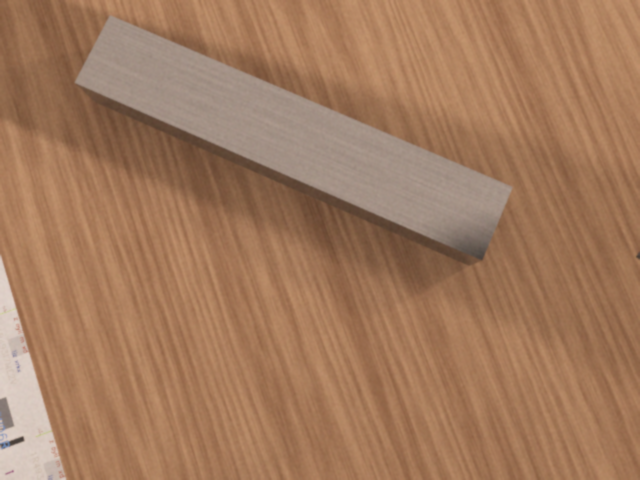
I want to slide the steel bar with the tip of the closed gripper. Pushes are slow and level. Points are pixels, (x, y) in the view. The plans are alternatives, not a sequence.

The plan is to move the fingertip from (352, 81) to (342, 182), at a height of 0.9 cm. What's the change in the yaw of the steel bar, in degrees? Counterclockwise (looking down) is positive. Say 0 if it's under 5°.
-17

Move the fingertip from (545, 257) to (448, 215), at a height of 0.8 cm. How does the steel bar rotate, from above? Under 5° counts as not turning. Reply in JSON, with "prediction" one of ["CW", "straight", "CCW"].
{"prediction": "straight"}

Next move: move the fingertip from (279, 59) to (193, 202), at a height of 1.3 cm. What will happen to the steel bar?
It slides, and turns counterclockwise by about 35° (seen from above).

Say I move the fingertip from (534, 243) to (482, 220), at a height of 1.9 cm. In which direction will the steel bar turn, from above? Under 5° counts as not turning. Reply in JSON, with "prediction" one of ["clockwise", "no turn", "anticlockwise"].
{"prediction": "no turn"}

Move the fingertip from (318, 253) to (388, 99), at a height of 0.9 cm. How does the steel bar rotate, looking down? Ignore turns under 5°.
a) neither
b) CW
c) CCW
c

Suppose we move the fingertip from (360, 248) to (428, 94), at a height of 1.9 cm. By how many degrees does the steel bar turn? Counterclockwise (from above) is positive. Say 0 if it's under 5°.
34

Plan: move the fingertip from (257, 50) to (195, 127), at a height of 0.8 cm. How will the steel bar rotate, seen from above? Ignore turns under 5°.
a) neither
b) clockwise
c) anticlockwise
c

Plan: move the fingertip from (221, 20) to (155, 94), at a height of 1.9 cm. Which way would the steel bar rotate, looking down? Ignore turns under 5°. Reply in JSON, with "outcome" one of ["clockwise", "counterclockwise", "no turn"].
{"outcome": "counterclockwise"}

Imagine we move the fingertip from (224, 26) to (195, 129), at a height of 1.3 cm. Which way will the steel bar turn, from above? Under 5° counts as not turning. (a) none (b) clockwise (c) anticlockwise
c
